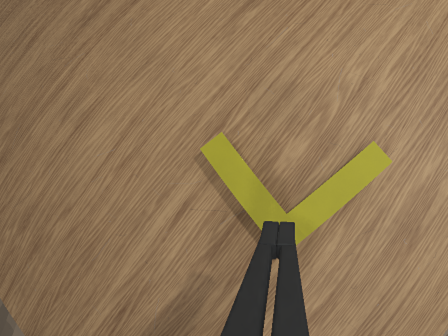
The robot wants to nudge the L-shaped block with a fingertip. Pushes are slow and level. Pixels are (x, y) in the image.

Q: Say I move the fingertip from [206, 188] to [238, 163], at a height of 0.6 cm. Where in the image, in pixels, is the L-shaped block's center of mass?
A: [291, 191]

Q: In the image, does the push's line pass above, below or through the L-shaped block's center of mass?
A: Above it

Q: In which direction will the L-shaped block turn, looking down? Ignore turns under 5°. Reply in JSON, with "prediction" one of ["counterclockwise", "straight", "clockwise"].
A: {"prediction": "clockwise"}
